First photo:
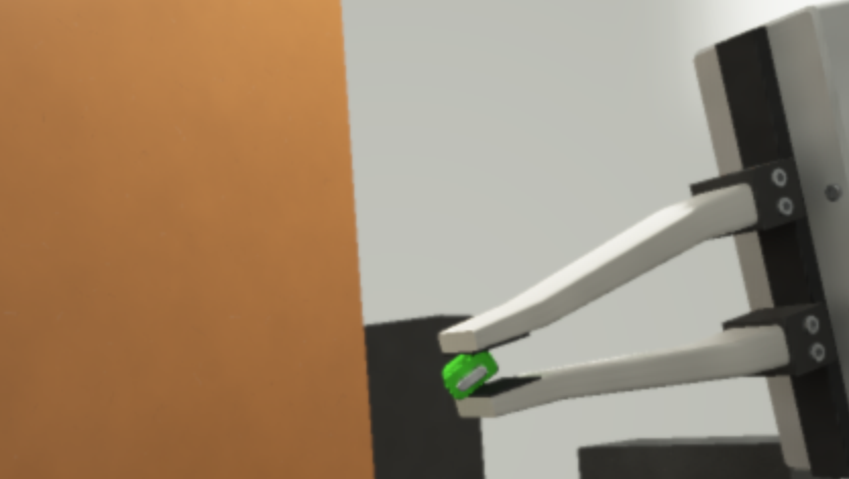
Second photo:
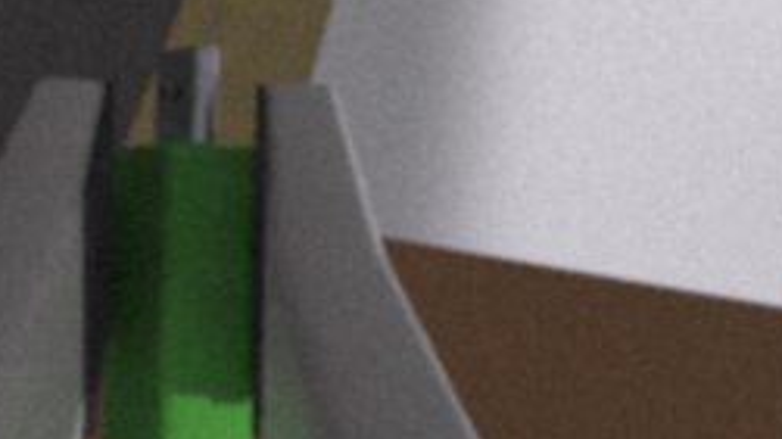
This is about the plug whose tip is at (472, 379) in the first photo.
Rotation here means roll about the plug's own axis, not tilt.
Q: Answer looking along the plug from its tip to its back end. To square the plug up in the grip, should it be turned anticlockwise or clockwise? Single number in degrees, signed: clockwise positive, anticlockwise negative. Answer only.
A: 23

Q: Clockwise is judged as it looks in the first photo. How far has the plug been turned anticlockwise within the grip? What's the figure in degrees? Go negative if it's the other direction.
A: 23

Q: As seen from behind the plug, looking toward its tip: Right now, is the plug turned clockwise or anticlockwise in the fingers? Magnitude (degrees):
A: 23° clockwise

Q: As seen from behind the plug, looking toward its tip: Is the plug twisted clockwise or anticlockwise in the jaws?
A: Clockwise
